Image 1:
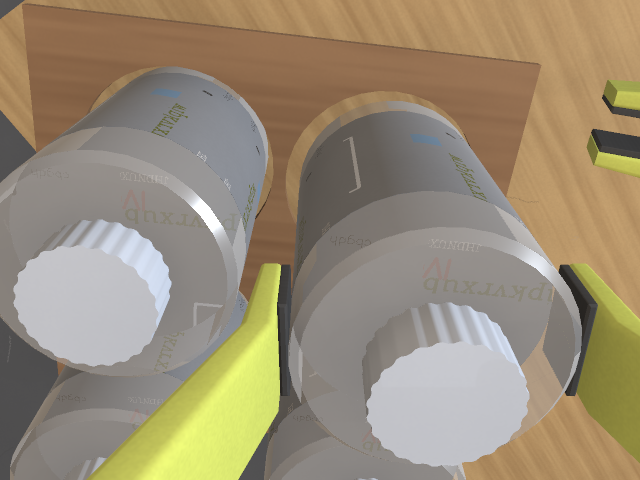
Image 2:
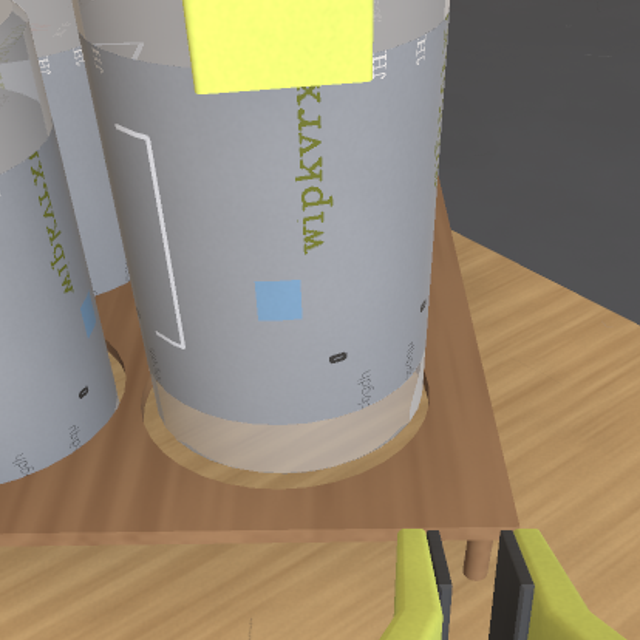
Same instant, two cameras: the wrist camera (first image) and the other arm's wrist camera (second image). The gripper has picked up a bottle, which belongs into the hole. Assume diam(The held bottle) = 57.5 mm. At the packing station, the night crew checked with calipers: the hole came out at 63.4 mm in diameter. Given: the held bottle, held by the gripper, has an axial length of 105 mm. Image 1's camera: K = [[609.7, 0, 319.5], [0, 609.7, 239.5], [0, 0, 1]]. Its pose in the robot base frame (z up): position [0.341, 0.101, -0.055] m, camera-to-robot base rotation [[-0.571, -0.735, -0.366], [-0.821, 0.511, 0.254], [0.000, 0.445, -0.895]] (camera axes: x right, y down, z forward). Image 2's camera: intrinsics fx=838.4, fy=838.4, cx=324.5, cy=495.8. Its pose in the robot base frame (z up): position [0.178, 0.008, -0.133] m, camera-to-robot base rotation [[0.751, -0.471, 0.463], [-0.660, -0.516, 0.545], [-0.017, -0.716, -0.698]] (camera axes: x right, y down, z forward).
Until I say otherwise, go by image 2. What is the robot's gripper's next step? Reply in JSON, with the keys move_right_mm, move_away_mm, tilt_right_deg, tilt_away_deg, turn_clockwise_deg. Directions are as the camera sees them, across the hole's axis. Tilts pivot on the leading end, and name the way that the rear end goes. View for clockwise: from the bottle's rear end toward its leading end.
{"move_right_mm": -0.9, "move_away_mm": 1.8, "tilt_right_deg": 0, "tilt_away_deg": 0, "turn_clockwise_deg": 0}
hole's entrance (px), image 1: (380, 186)
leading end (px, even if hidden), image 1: (386, 185)
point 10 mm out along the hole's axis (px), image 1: (383, 197)
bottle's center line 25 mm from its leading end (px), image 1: (395, 217)
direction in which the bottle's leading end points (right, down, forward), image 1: [0.00, -0.45, 0.89]
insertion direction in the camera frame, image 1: [0.00, -0.45, 0.90]
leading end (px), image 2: (289, 389)
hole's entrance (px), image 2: (285, 389)
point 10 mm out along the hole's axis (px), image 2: (283, 352)
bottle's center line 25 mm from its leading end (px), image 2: (282, 288)
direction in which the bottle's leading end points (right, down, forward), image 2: [0.03, 0.71, 0.70]
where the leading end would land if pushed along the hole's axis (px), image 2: (290, 394)
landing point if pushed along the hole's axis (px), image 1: (386, 184)

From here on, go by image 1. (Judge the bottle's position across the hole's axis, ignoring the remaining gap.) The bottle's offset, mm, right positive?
2.0 mm

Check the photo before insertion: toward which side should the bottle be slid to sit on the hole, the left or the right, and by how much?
The left, 2.0 mm
